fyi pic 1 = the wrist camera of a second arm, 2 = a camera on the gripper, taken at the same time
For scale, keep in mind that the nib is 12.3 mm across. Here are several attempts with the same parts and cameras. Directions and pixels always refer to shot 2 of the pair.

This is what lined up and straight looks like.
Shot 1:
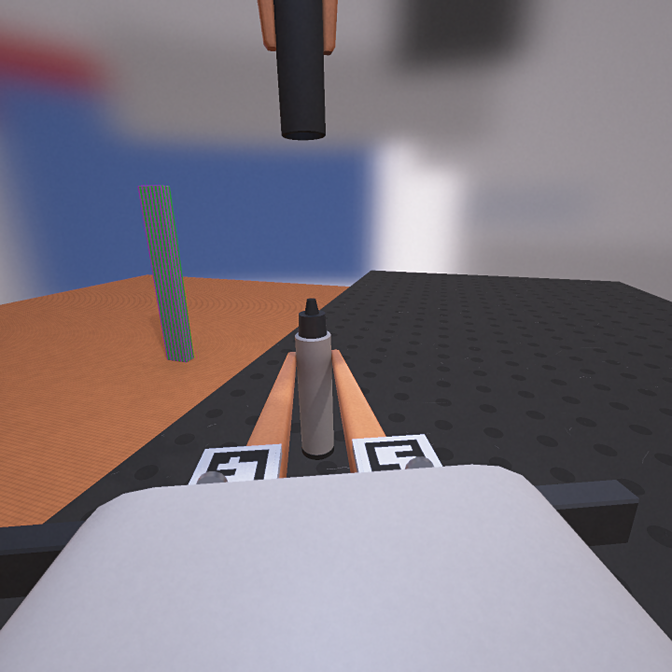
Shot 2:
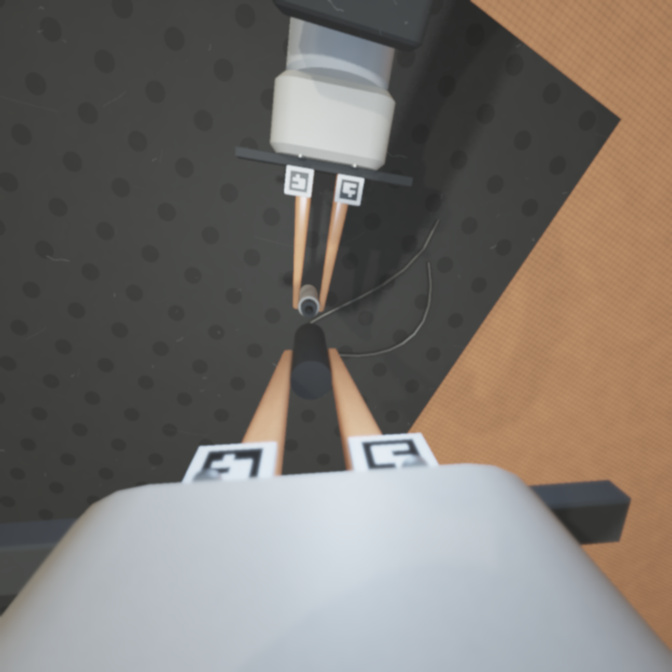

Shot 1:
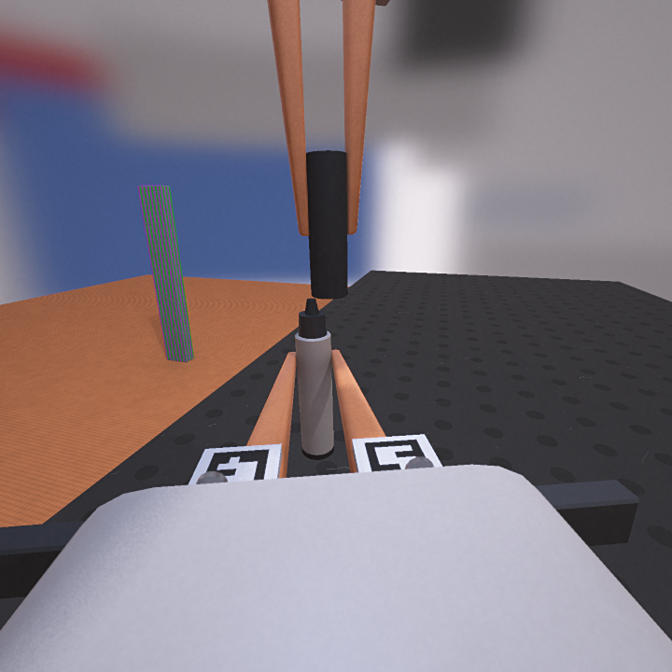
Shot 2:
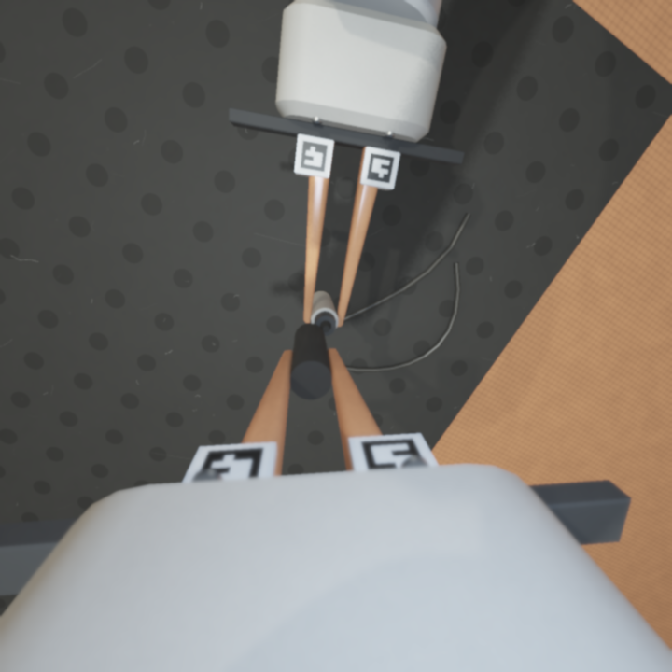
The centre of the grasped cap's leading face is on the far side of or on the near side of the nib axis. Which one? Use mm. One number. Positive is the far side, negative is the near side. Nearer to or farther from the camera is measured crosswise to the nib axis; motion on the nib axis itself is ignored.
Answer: 3.5
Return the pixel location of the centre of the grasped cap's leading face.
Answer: (309, 337)

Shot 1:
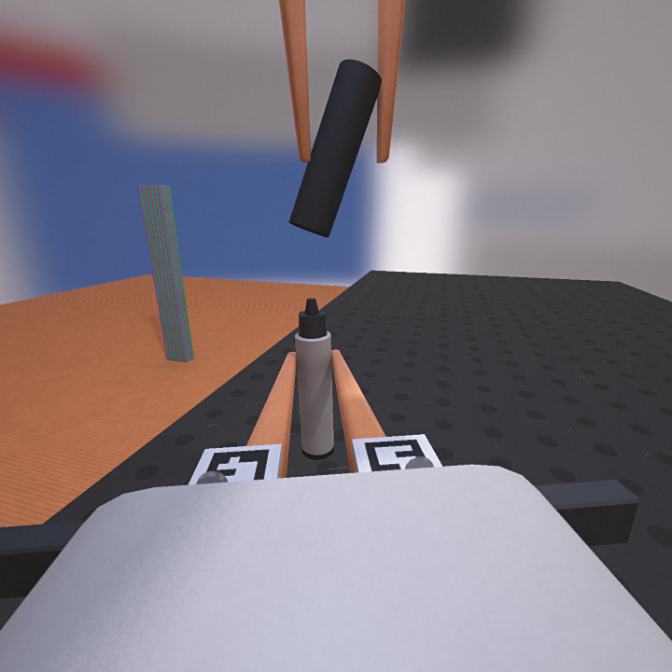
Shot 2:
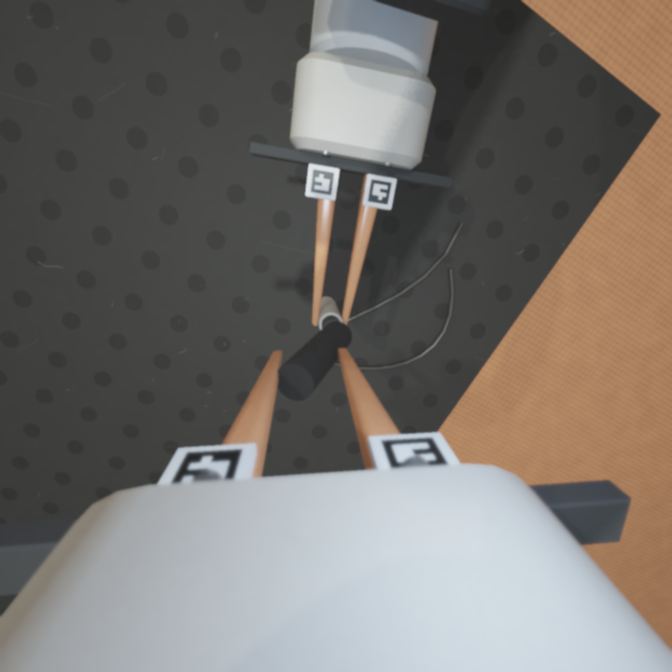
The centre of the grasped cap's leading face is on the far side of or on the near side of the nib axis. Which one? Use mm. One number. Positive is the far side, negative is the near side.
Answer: -5.4
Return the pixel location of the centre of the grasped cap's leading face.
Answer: (337, 335)

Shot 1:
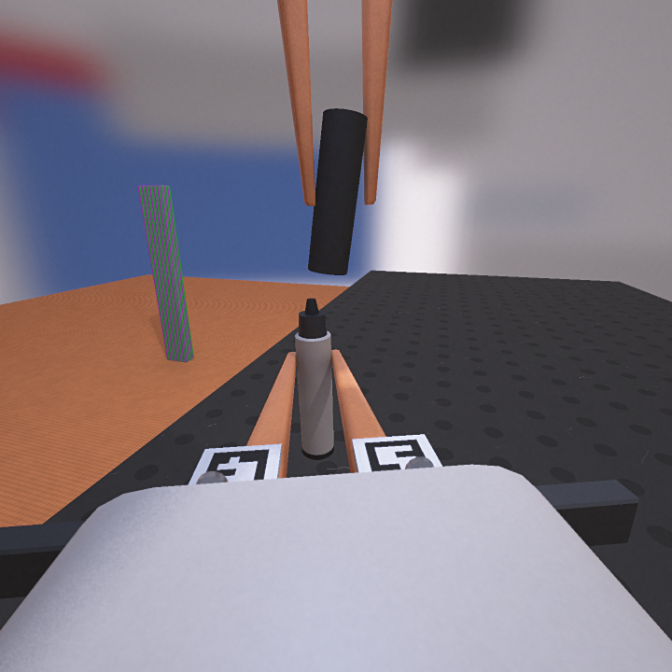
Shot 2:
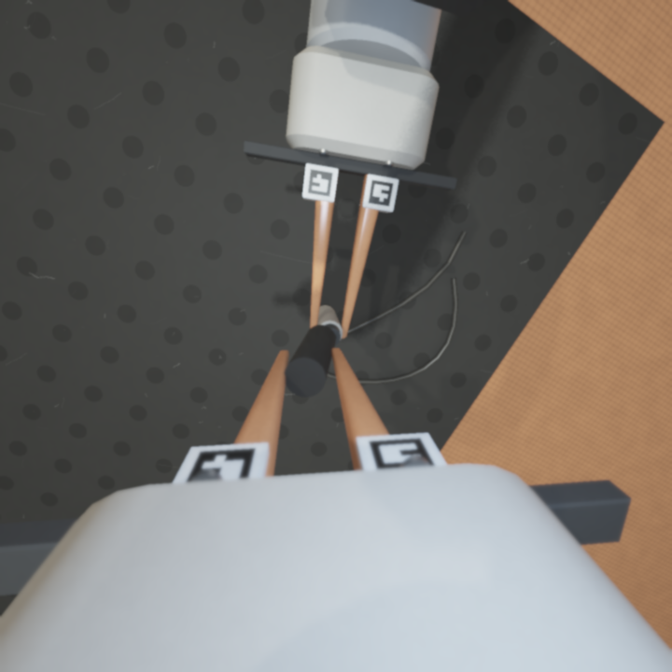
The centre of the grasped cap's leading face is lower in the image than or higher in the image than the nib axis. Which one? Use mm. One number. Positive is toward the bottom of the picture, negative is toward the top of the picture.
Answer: -3.8
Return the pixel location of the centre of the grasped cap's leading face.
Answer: (320, 339)
